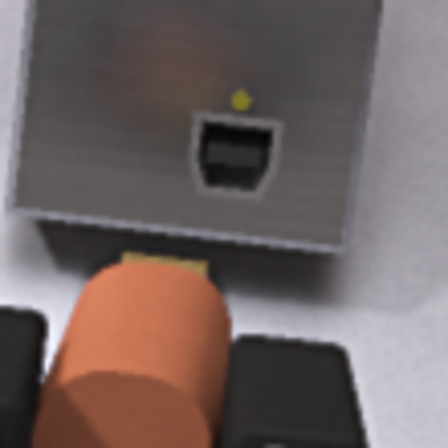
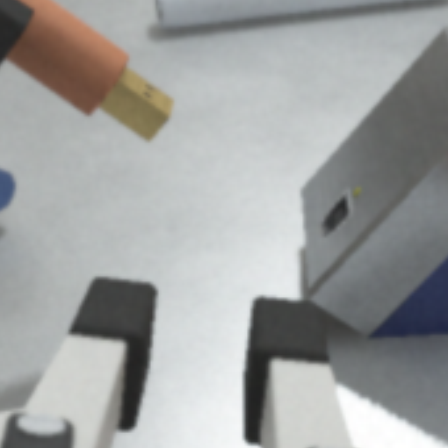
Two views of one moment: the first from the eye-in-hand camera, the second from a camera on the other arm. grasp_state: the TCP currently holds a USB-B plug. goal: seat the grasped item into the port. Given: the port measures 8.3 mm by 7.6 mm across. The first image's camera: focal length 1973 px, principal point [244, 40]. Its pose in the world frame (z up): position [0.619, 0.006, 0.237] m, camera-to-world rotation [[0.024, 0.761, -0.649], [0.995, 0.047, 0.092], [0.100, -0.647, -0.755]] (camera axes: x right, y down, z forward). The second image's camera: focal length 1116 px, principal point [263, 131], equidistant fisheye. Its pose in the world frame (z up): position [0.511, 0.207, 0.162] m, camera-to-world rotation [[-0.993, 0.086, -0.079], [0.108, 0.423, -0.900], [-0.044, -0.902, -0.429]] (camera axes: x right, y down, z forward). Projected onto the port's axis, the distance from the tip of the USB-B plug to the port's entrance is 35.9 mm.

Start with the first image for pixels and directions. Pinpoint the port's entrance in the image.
[233, 156]

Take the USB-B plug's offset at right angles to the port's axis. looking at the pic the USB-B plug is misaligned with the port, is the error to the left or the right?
to the left

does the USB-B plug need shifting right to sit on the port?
yes

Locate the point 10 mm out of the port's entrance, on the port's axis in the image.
[234, 176]

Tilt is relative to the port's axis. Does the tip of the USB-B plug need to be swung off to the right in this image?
No.

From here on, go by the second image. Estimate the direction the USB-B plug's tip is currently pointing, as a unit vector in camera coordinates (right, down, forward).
[0.79, 0.56, 0.23]

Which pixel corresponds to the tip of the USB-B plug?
[162, 122]

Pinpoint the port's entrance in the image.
[335, 217]

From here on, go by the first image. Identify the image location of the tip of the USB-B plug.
[161, 293]

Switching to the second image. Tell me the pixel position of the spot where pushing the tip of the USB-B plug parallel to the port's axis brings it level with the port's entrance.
[311, 224]

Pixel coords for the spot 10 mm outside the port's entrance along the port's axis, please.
[293, 189]

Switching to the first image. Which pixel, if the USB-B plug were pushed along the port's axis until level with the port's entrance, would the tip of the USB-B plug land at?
[172, 206]

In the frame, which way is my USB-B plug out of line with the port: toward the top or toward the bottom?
bottom

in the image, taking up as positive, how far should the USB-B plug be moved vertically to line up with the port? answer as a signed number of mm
+5.8 mm

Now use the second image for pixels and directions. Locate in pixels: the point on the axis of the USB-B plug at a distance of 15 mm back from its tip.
[96, 77]
